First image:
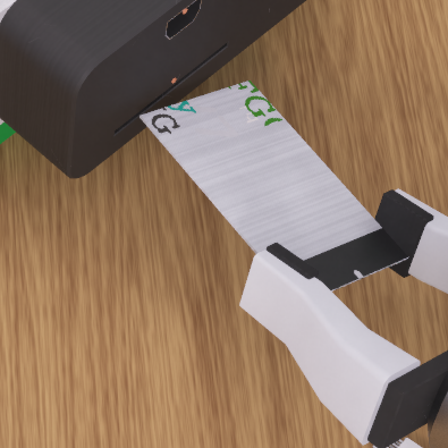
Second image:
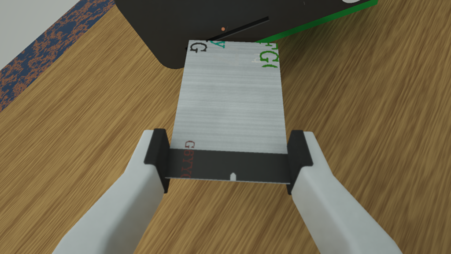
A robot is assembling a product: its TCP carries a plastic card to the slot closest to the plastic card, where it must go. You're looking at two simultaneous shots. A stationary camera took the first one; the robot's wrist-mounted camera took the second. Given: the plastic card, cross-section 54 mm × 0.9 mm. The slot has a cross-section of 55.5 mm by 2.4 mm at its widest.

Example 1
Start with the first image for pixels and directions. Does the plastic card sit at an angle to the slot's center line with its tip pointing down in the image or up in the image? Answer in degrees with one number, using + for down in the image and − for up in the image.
-9

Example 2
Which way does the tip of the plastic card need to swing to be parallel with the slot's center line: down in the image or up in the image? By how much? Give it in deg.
9° down

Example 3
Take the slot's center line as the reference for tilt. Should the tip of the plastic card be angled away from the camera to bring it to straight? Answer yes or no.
no

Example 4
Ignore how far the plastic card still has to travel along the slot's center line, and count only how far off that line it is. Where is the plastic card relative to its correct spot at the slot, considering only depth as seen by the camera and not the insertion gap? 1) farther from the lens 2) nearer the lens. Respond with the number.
1

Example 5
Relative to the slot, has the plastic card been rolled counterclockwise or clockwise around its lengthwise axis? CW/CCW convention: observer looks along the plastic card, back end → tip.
Clockwise
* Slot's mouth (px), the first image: (172, 88)
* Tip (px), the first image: (195, 97)
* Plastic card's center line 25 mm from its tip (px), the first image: (240, 149)
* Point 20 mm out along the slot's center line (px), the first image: (214, 122)
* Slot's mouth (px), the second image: (225, 34)
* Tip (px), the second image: (233, 42)
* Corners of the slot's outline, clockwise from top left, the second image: (185, 48), (268, 16), (269, 20), (187, 51)
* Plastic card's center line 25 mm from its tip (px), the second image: (231, 73)
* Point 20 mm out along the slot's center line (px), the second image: (228, 55)
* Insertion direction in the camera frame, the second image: [-0.08, -0.82, 0.57]
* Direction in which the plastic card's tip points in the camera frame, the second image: [0.05, -0.87, 0.48]
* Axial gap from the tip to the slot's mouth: 7.7 mm
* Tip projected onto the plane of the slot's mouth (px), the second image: (232, 34)
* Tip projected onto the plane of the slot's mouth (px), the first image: (179, 84)
